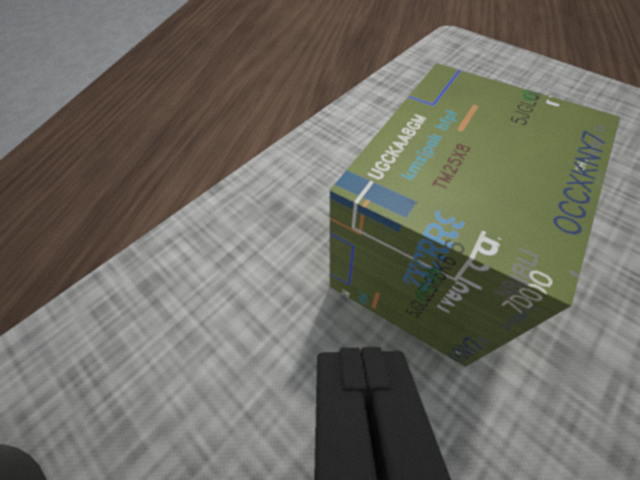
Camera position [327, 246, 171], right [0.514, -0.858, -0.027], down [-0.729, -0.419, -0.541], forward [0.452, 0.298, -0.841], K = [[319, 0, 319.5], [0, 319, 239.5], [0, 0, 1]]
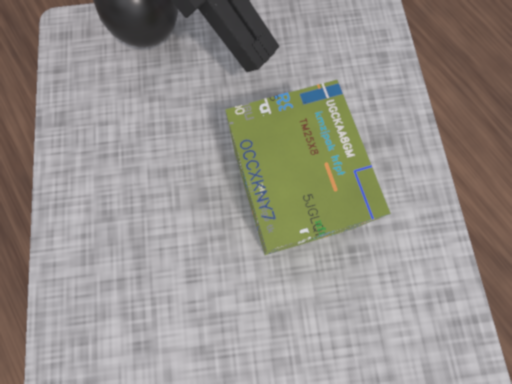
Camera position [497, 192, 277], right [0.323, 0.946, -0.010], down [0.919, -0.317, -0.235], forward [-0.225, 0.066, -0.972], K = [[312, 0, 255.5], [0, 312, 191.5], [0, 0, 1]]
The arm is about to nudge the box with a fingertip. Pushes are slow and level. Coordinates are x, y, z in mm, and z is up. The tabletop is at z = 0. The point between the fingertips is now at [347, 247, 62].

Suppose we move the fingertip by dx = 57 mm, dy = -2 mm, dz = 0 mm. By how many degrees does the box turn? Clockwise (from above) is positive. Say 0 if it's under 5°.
0

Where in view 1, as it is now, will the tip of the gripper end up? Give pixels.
[430, 249]

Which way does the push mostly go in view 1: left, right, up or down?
up
